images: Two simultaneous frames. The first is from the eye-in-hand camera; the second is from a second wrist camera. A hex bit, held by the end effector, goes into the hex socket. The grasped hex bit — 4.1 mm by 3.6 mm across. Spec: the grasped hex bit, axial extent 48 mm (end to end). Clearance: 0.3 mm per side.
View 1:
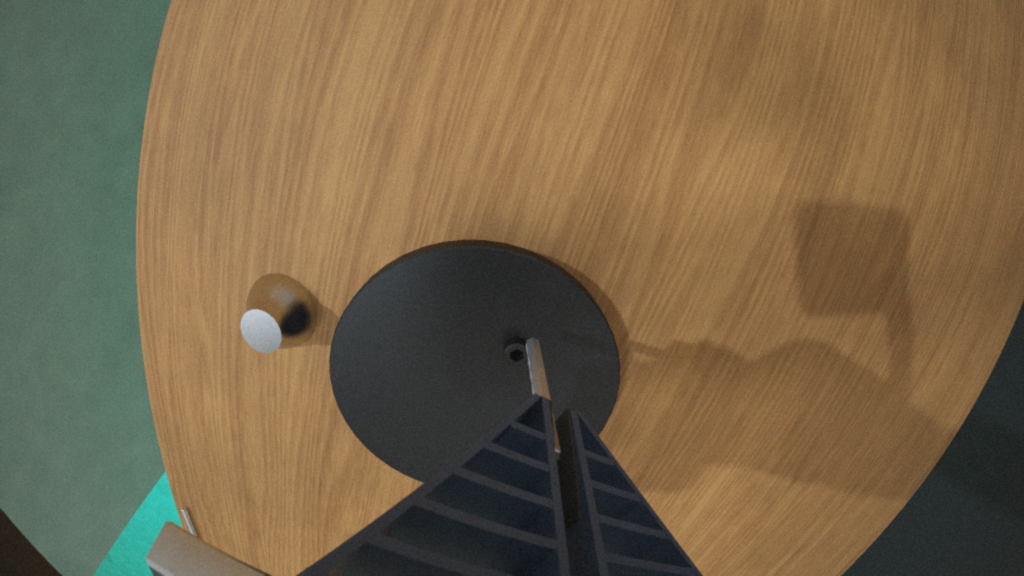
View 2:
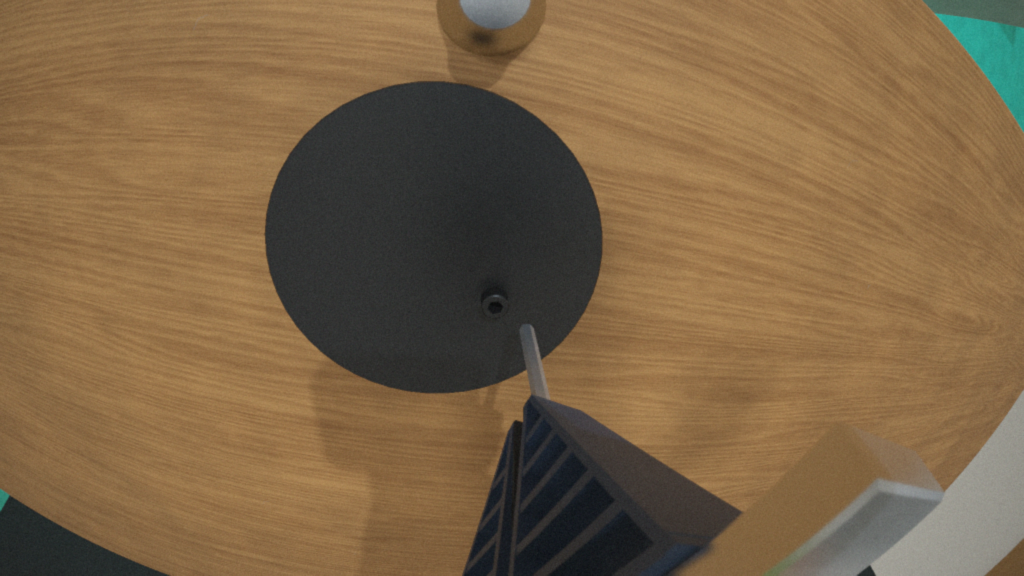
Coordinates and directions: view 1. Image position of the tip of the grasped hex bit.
[532, 343]

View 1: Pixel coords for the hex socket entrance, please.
[516, 355]

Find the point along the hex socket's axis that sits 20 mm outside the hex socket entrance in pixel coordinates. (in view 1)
[520, 391]

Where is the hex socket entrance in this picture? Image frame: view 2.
[495, 307]

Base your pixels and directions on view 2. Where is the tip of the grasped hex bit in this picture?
[526, 328]

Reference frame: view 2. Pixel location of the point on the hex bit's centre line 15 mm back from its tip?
[533, 362]

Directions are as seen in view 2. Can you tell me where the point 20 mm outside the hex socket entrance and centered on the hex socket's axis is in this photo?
[500, 349]

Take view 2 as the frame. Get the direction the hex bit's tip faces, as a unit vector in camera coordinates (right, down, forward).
[-0.09, -0.49, 0.86]

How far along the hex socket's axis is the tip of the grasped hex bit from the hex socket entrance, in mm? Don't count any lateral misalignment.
7 mm

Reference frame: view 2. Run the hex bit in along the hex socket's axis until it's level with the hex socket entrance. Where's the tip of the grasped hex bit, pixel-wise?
[523, 315]

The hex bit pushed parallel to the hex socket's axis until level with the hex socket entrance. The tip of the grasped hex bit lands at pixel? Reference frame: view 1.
[530, 332]

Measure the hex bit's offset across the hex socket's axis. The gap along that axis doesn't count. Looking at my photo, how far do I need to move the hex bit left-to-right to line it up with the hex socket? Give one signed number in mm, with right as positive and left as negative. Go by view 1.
-5 mm

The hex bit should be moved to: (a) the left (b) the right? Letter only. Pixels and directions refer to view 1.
a

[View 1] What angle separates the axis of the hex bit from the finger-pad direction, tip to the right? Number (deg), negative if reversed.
0

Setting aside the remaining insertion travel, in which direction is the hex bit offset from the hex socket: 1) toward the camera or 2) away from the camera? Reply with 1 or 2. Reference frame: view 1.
1

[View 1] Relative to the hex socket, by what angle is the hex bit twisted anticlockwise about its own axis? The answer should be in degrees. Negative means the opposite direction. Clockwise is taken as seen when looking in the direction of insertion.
-2

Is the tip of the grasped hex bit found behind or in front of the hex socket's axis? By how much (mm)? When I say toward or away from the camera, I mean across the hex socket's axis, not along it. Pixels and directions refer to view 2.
4 mm behind
